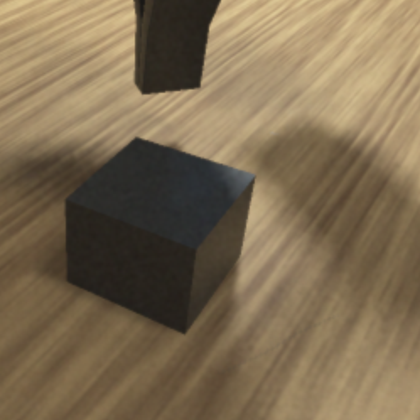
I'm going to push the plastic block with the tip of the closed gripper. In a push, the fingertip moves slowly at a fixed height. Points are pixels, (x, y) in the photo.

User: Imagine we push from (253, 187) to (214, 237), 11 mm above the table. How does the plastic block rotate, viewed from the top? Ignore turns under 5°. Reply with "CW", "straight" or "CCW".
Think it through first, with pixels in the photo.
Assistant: In the photo, it goes mostly down.
The center of mass is at (159, 229). Projected to the push's height, it's at (158, 238).
The push's line passes right of the center of mass.
Pushing down, right of the center of mass, turns it clockwise.
Answer: CW
